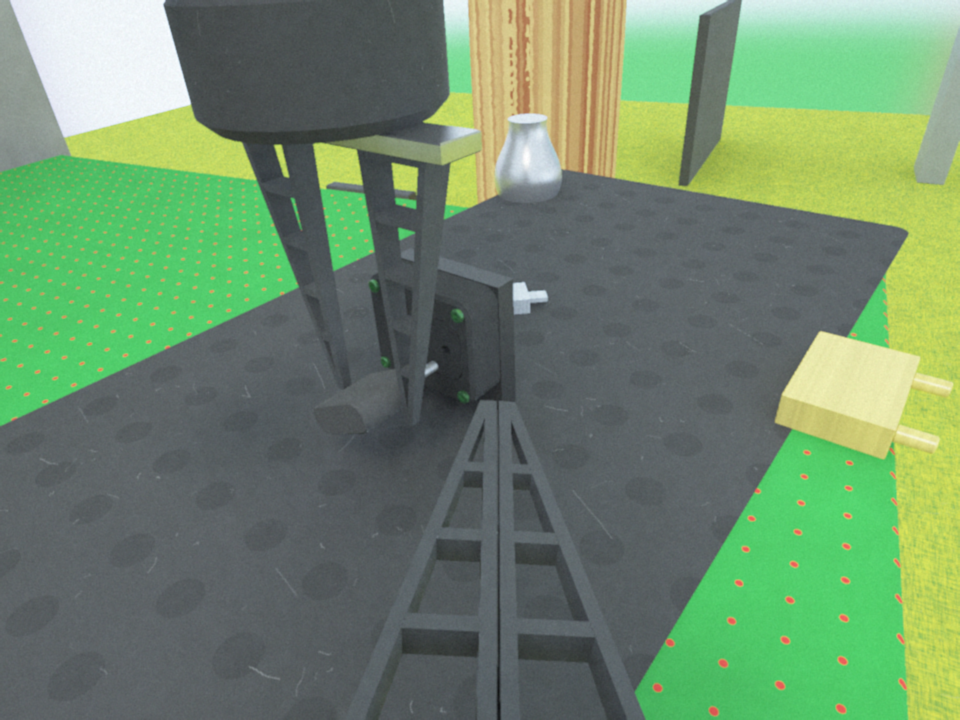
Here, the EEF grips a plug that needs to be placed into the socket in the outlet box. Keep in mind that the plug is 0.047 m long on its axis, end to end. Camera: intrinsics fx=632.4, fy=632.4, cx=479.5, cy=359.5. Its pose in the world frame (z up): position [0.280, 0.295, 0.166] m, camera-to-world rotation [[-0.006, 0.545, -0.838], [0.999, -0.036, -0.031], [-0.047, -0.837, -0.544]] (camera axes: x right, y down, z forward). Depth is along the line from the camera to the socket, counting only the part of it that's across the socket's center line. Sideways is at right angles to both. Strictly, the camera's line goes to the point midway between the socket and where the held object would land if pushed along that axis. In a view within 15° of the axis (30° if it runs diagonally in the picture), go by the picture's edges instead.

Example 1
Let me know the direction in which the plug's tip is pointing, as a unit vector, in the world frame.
[-0.76, 0.65, 0.00]
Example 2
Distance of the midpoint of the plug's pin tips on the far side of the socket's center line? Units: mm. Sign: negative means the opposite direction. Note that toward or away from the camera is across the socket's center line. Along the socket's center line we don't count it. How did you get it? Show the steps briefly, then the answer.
Tip at [422, 367], socket at [430, 344]
Gap along the axis ≈ 8.0 mm
Pushed straight in, it lands at [434, 359]
Its miss has a component of 4.5 px to the far side
Scale that way ≈ 1.33 px/mm
Offset = 4.5 / 1.33 = 3.4 mm
=> 3.4
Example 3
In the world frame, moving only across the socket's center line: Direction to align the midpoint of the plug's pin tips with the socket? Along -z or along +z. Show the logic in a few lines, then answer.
Move toward the bottom of the picture ≈ -6.8 mm, along [0.41, 0.51, -0.75]
Move to the far side ≈ -3.4 mm, along [-0.47, -0.59, -0.66]
z: -6.8 × -0.75 + -3.4 × -0.66 = 7.3 mm
=> +z
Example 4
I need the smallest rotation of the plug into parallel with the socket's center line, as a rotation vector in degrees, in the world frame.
[0, 0, 2]
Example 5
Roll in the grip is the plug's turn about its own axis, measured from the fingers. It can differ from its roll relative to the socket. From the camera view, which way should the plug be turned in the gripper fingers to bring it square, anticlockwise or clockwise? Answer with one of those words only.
clockwise
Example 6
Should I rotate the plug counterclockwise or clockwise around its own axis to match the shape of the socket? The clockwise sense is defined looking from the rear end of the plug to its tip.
clockwise
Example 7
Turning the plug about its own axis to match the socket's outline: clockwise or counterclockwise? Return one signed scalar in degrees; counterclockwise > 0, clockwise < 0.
-28
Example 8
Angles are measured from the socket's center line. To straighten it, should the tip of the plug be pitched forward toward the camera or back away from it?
The tip should be pitched back away from the camera.
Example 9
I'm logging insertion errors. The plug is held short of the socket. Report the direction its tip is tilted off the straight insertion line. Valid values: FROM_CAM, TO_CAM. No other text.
TO_CAM
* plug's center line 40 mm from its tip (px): [352, 411]
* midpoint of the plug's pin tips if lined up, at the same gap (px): [417, 351]
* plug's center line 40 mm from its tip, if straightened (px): [354, 412]
